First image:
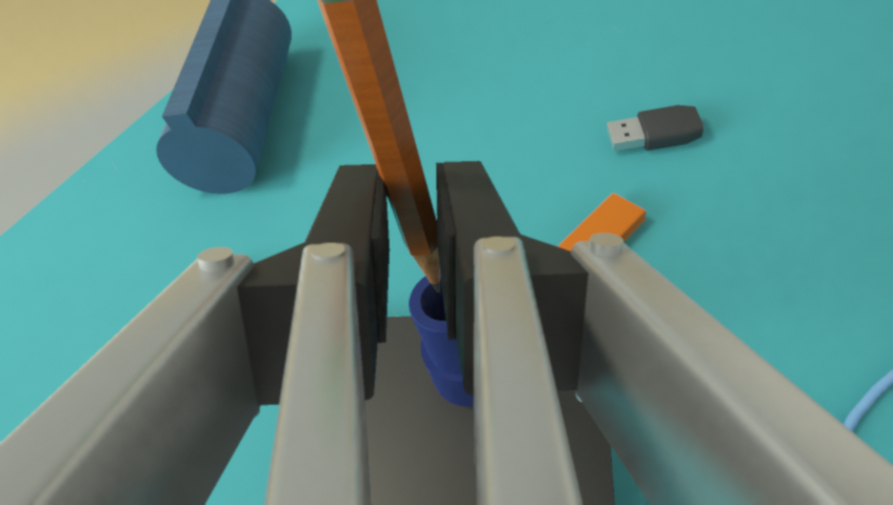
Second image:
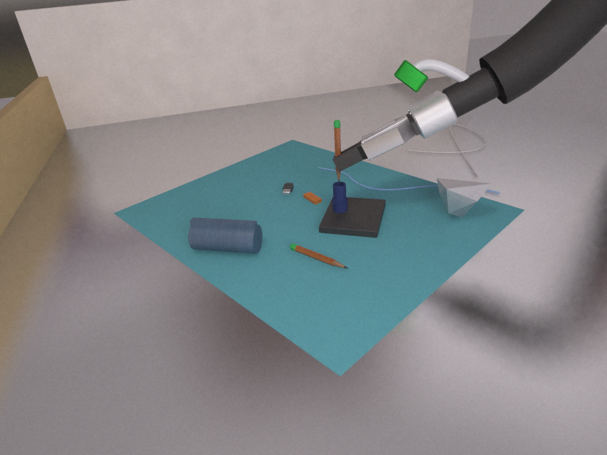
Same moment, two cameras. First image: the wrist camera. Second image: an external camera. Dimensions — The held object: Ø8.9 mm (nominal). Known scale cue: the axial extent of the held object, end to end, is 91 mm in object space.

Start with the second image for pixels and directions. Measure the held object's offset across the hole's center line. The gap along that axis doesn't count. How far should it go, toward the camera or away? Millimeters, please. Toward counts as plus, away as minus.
-1.0 mm
